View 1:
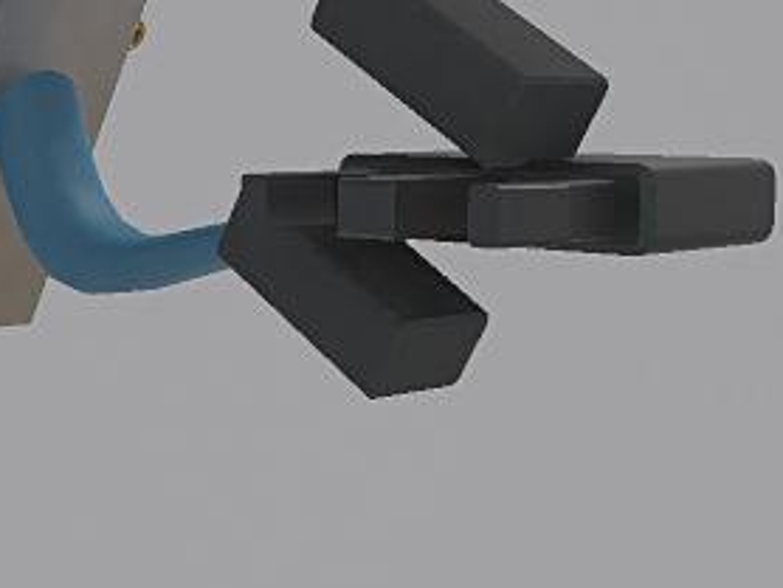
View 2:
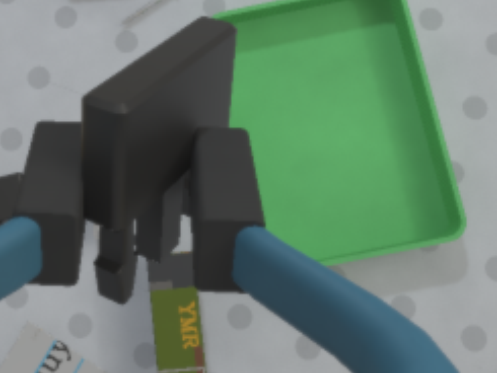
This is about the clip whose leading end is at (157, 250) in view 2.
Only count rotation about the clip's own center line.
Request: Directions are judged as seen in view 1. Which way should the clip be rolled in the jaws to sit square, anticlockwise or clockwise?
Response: clockwise
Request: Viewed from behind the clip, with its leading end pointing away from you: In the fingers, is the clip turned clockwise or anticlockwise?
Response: clockwise
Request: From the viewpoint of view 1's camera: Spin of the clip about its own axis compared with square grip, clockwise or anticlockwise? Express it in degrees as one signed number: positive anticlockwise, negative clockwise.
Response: +30
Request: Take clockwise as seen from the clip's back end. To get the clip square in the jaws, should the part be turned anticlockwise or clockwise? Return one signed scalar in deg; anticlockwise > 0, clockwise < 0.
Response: +30
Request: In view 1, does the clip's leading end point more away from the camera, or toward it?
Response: toward
